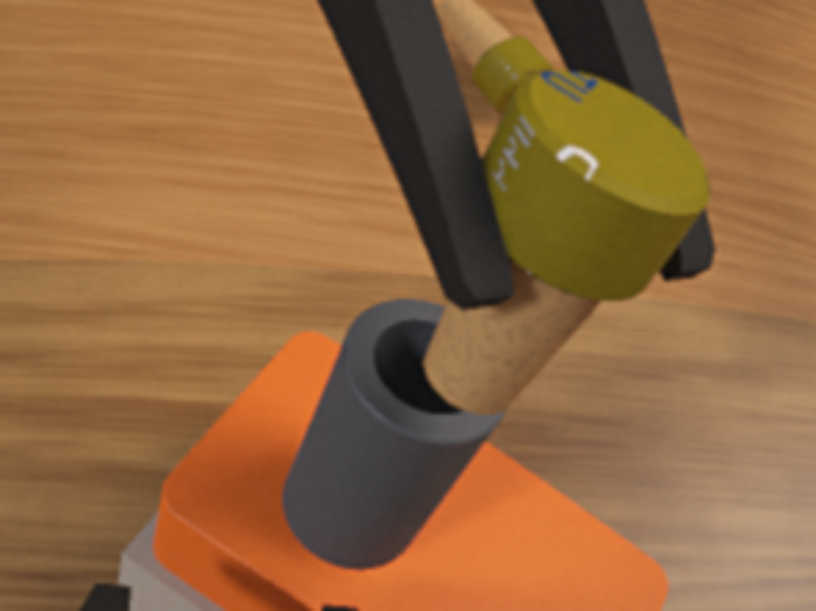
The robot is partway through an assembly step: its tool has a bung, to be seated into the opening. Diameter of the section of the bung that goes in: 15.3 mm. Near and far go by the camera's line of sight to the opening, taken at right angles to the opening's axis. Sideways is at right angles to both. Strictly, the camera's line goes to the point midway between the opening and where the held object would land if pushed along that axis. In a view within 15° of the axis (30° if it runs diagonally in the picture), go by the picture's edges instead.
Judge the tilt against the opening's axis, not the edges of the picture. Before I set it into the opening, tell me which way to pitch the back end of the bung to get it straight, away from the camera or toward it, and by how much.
Toward the camera by 6°

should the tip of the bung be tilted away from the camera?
yes

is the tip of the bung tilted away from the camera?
no

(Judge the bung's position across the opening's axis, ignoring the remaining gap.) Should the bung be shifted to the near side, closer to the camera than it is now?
No

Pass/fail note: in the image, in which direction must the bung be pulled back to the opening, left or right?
Left

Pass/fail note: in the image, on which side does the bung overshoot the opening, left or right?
Right
